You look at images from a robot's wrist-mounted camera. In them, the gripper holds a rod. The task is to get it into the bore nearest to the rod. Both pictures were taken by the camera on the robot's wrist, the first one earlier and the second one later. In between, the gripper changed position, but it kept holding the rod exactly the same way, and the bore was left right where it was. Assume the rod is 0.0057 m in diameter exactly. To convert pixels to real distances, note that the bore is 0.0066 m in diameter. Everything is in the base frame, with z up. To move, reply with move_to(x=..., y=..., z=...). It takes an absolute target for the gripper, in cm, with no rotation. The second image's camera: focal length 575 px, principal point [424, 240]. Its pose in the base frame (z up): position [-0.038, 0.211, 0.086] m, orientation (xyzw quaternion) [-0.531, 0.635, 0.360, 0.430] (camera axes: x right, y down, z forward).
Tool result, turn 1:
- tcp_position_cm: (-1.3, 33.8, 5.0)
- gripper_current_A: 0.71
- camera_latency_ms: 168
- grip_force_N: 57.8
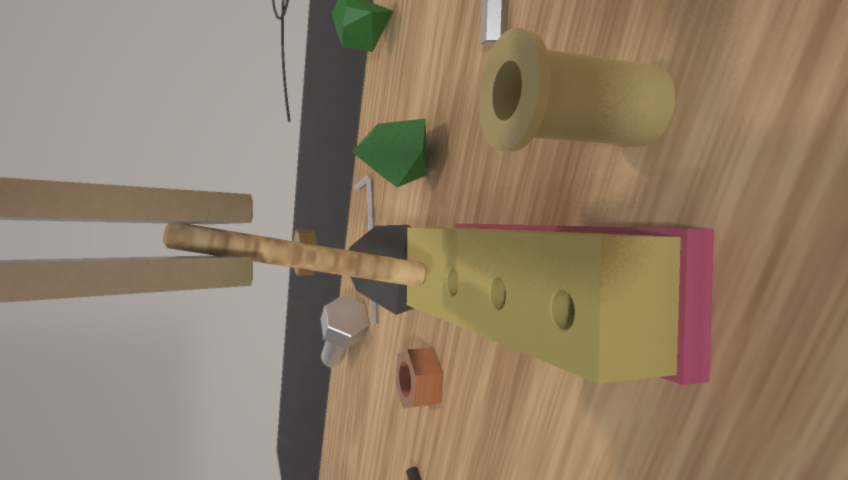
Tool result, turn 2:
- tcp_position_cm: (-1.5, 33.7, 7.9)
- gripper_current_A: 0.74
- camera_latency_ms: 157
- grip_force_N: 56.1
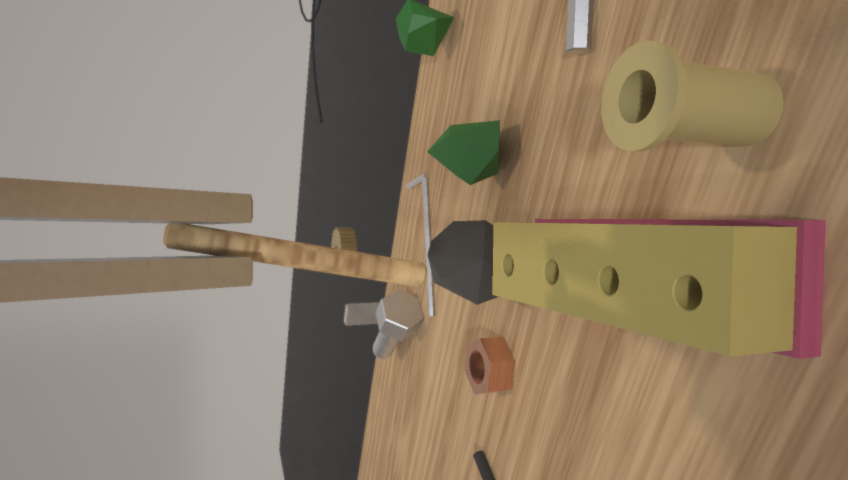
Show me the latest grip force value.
56.1 N
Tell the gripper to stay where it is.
move_to(x=-1.5, y=33.7, z=7.9)
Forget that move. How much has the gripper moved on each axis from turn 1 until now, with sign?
(-0.2, -0.1, 2.9)
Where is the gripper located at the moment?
(-1.5, 33.7, 7.9)
